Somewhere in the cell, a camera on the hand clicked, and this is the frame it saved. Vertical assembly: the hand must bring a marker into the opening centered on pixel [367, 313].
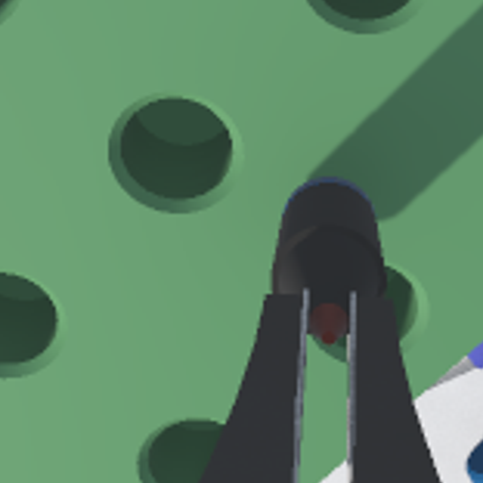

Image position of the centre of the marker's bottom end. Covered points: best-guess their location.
(329, 222)
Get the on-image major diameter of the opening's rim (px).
103 px
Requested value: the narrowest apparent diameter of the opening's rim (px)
89 px
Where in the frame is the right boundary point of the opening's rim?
(418, 308)
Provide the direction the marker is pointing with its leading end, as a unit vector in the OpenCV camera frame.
[-0.12, -0.21, 0.97]
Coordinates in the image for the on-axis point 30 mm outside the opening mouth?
(377, 397)
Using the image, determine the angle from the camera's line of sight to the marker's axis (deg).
9.5°
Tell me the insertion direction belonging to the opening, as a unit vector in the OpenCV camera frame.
[-0.14, -0.48, 0.86]
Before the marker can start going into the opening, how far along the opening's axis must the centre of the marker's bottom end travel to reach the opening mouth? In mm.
3.9 mm
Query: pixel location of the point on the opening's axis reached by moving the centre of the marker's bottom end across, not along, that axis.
(368, 323)
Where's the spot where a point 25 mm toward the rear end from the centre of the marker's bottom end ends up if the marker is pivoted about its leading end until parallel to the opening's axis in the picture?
(334, 287)
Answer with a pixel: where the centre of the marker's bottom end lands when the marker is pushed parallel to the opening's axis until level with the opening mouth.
(328, 212)
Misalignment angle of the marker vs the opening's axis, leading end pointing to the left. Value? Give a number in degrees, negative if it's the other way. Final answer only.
-0.4
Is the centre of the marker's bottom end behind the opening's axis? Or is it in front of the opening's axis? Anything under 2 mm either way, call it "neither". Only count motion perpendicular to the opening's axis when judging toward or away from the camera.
In front
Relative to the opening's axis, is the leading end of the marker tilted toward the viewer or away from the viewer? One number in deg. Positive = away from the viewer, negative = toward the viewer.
16.9
